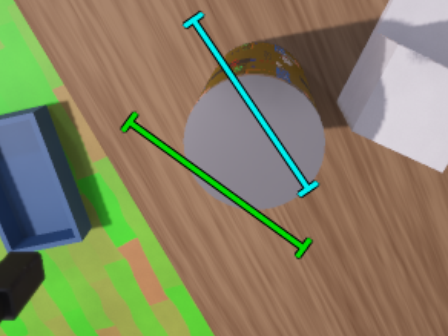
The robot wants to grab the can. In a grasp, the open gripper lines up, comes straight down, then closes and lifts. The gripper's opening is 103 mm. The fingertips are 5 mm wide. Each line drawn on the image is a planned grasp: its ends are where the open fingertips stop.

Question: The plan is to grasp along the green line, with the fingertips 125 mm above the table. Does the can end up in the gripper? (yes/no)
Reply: no
